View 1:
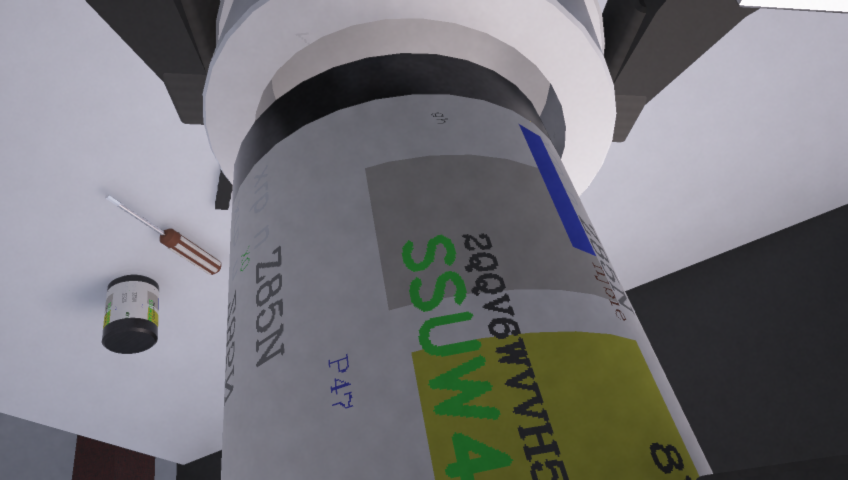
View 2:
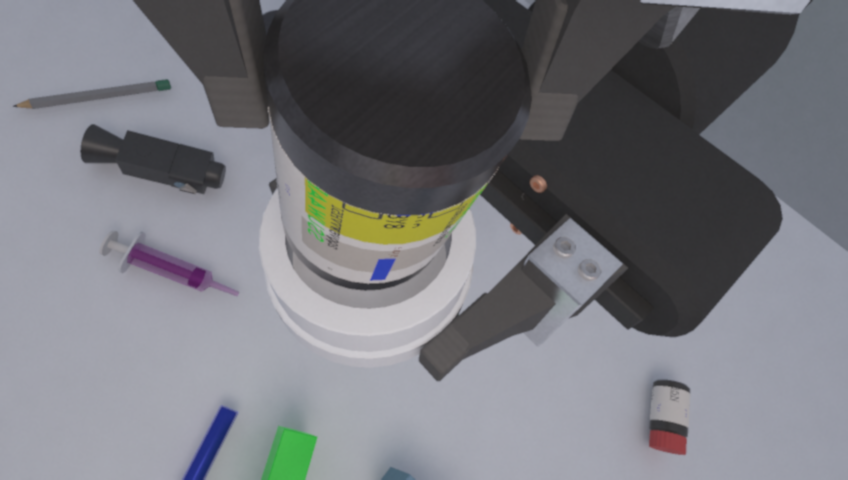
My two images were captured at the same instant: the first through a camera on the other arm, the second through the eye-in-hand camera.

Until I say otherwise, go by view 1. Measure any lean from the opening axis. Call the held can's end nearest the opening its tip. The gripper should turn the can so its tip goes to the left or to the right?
So the tip goes to the right.

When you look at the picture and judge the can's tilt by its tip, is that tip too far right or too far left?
The tip is too far left.

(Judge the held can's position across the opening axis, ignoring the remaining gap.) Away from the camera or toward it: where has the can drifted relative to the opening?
Toward it

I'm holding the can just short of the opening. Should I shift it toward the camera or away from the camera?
I should shift it away from the camera.

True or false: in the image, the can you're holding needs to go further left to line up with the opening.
False
